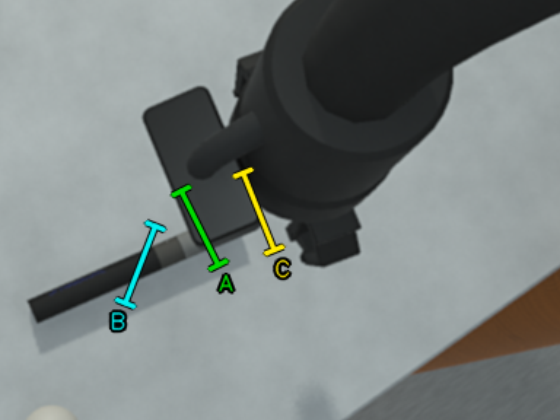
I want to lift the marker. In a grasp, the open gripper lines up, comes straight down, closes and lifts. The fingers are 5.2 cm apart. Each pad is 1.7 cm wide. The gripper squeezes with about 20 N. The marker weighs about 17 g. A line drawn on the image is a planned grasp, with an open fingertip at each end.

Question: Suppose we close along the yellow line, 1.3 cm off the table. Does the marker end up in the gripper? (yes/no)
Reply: no
